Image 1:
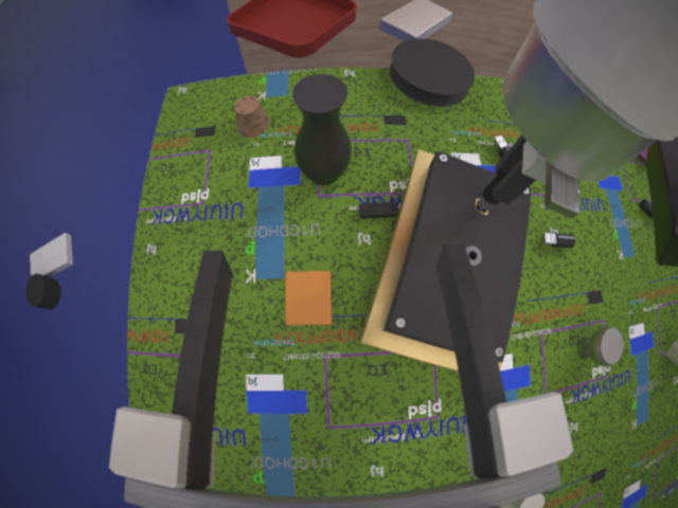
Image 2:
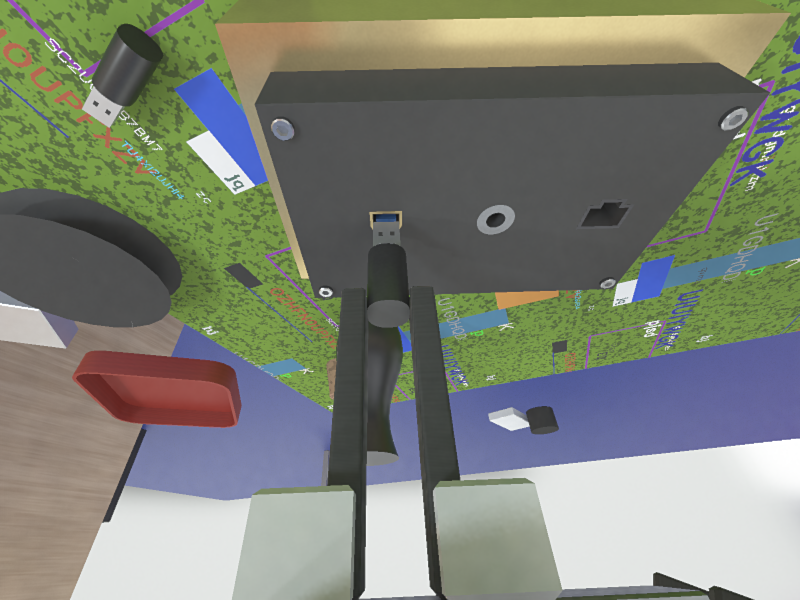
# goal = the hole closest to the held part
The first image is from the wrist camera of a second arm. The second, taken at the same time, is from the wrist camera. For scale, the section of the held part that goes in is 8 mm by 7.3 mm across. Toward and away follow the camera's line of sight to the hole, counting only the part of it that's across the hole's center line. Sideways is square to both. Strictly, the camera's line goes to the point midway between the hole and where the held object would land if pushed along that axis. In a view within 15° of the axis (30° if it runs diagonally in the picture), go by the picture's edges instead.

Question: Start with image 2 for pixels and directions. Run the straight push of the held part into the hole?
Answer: Yes. It's lined up and straight, so push it straight in.
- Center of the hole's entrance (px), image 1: (482, 206)
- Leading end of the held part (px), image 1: (483, 204)
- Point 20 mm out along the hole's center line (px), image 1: (494, 193)
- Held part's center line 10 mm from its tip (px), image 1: (490, 197)
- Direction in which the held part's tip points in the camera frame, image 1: [-0.02, 0.27, 0.96]
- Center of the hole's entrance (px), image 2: (386, 223)
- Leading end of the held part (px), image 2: (386, 230)
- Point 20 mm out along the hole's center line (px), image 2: (387, 268)
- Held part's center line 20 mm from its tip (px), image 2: (387, 277)
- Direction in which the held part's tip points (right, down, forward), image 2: [-0.03, -0.79, 0.62]
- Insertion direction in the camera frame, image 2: [-0.03, -0.79, 0.62]
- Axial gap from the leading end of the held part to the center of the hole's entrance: 0.0033 m
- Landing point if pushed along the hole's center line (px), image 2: (386, 223)
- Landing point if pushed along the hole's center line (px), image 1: (481, 206)
